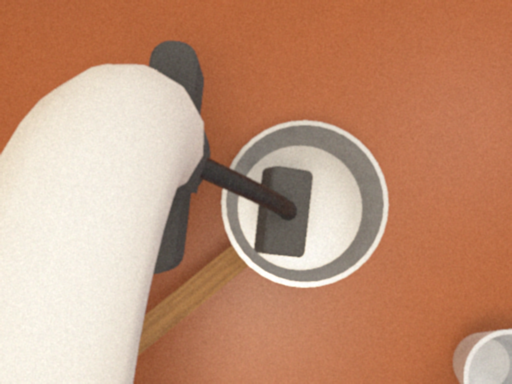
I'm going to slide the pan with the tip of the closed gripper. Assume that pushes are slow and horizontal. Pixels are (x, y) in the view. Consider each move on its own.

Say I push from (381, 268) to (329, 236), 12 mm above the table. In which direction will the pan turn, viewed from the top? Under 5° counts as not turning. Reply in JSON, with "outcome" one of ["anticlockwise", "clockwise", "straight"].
{"outcome": "straight"}

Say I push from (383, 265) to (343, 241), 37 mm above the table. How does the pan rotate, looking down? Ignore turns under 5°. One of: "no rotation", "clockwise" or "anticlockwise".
no rotation

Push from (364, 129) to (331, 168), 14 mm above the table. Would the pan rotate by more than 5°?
No.

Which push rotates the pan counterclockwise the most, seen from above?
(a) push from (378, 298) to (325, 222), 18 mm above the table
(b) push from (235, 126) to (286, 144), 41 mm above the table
(a)
